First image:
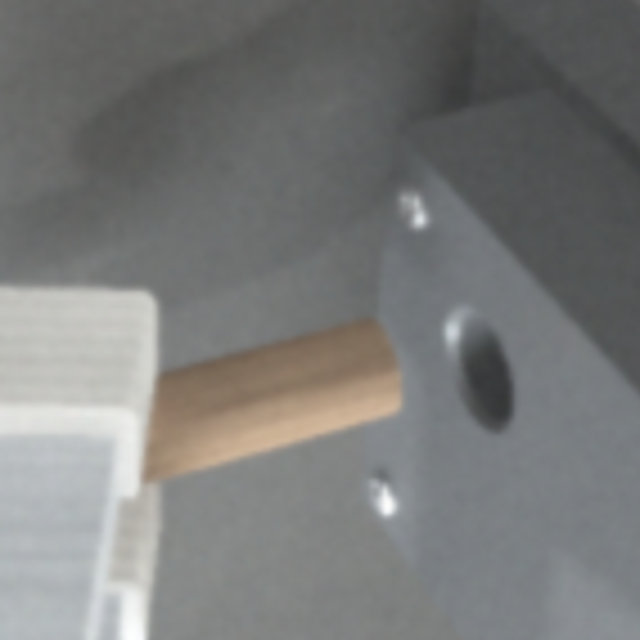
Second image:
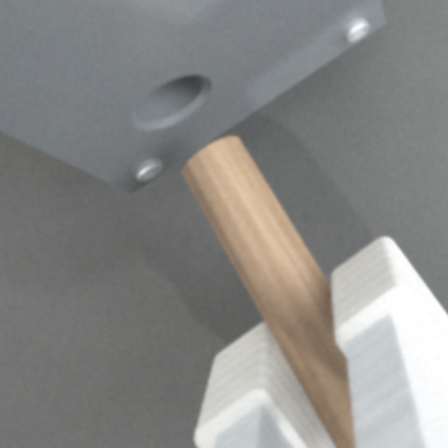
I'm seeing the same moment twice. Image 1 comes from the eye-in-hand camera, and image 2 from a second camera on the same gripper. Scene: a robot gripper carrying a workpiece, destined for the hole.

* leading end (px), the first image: (380, 365)
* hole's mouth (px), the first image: (479, 369)
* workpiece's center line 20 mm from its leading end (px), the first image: (180, 420)
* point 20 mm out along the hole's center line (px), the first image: (289, 433)
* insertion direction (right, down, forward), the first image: [0.88, -0.19, 0.44]
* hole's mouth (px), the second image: (172, 103)
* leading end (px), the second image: (211, 156)
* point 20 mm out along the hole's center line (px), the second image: (239, 227)
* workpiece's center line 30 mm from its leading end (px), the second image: (330, 359)
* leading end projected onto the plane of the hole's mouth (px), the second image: (186, 111)
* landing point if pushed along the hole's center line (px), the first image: (452, 341)
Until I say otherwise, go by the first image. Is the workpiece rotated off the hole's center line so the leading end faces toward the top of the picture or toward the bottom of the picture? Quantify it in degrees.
down, 2°
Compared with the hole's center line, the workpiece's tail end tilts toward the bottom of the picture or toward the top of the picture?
up
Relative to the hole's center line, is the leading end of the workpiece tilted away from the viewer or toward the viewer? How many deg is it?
toward, 4°
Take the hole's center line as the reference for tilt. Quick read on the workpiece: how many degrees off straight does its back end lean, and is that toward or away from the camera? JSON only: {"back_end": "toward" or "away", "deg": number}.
{"back_end": "away", "deg": 4}
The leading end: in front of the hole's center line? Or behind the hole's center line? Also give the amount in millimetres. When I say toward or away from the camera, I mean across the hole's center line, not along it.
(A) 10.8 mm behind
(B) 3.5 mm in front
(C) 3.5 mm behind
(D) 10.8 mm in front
C
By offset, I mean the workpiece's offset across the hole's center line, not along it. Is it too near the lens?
No
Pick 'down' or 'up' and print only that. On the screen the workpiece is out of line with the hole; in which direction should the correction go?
down
